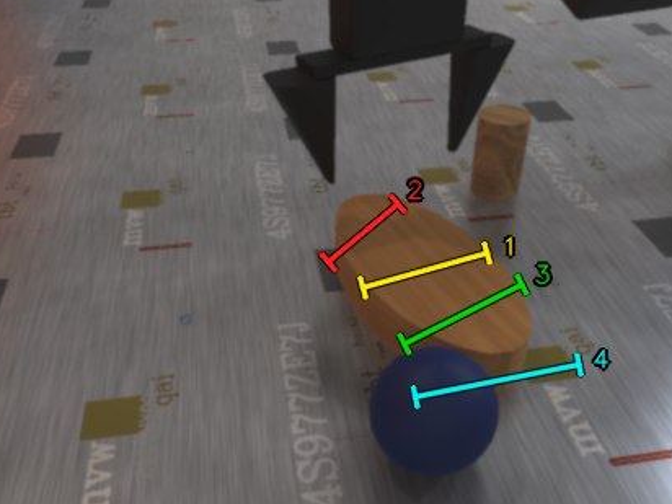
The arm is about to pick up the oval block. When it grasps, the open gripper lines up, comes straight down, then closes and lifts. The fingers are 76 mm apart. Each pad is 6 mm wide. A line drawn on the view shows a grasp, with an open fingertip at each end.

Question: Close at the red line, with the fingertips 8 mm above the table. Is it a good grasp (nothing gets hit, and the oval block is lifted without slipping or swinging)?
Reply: No.
